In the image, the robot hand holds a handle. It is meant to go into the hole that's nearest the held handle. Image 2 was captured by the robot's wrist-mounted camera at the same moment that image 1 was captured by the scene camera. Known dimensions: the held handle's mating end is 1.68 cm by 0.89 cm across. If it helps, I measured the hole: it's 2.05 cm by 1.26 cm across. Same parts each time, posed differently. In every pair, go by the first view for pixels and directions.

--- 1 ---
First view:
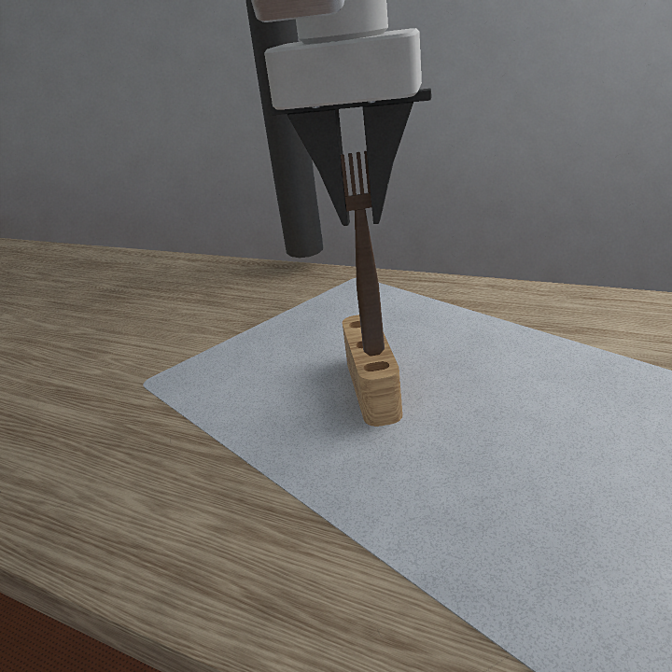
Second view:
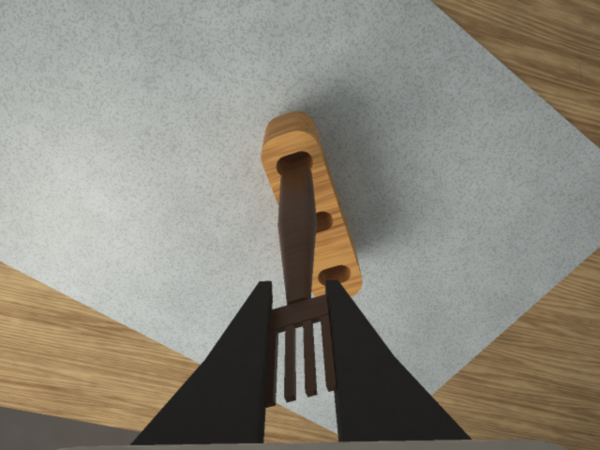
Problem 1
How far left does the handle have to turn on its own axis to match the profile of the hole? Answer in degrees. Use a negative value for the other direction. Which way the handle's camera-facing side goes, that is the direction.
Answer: 0
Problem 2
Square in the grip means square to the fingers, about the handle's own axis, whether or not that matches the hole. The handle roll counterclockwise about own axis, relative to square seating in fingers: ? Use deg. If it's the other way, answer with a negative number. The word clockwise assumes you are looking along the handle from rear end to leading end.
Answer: +18
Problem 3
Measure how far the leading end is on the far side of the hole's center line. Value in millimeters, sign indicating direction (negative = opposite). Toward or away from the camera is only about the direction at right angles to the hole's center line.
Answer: +1.6
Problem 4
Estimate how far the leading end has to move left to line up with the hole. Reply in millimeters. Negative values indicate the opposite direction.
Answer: -0.5

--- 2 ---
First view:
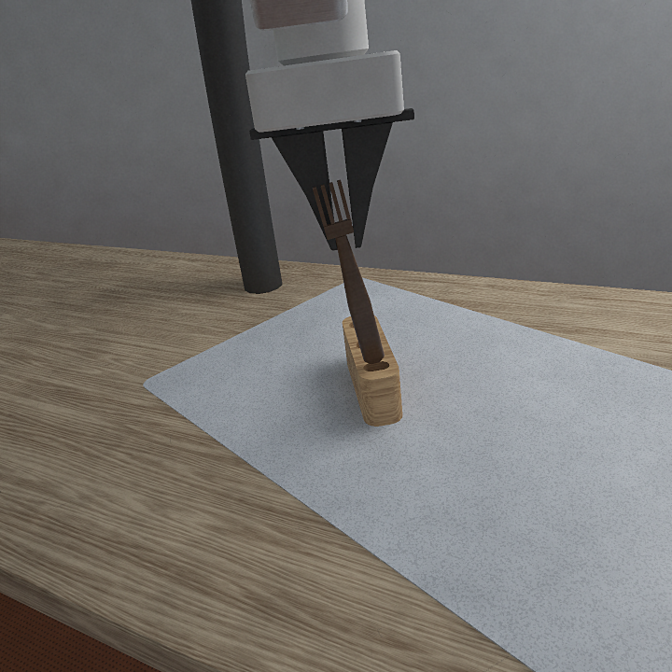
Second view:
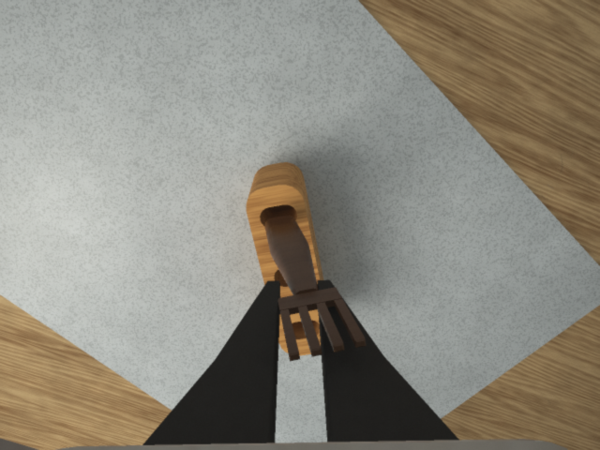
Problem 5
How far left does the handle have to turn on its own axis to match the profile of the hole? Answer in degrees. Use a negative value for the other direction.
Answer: -2
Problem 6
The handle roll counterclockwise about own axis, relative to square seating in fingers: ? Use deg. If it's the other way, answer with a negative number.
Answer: +8
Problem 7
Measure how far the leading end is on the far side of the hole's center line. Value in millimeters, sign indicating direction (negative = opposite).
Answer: +2.3
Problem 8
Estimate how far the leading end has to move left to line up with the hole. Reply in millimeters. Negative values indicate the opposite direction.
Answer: -0.7

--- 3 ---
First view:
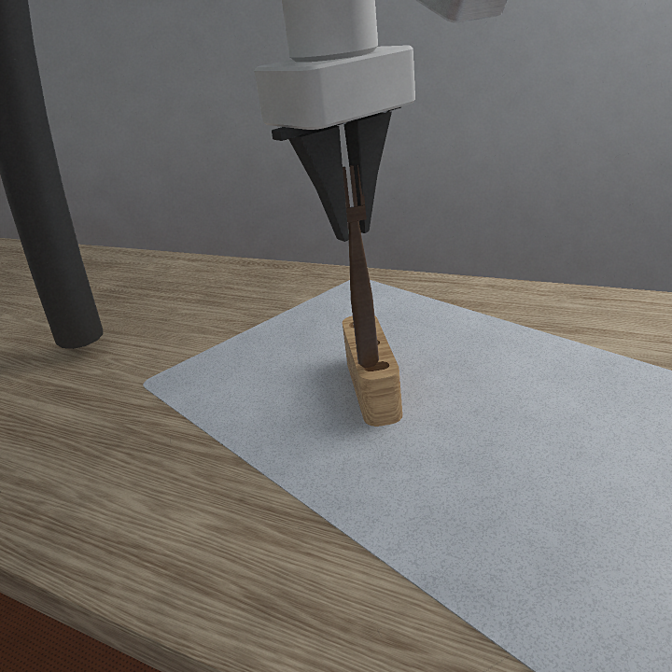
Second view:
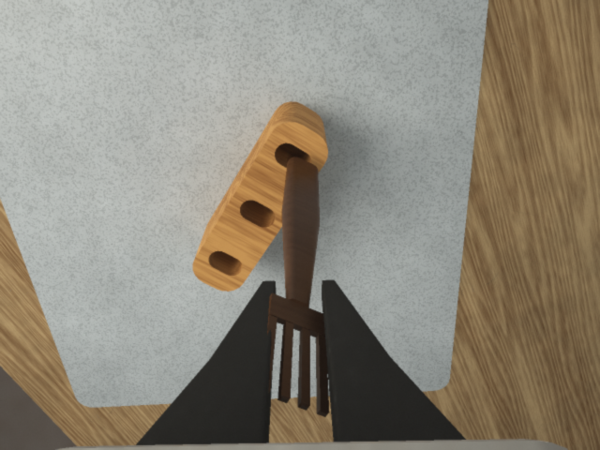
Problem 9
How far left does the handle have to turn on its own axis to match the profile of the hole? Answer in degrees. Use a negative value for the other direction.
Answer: +6
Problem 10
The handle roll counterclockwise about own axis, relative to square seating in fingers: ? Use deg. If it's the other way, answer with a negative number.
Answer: -27
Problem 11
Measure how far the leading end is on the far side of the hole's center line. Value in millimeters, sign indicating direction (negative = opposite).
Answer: -0.8
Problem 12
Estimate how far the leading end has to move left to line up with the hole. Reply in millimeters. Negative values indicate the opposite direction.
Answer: -5.7
